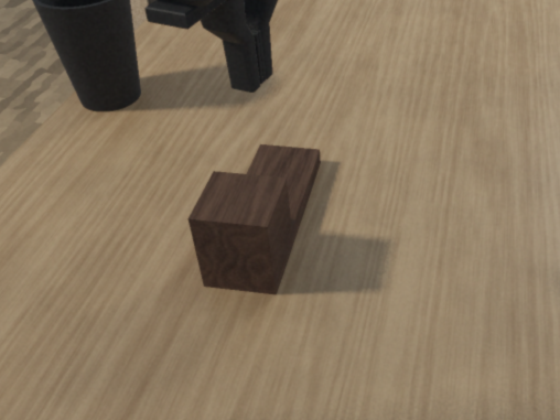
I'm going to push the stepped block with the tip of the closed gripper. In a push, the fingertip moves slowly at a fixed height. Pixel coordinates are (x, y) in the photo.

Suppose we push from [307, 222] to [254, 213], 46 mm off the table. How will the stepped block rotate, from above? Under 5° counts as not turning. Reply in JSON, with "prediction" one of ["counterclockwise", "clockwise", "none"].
{"prediction": "clockwise"}
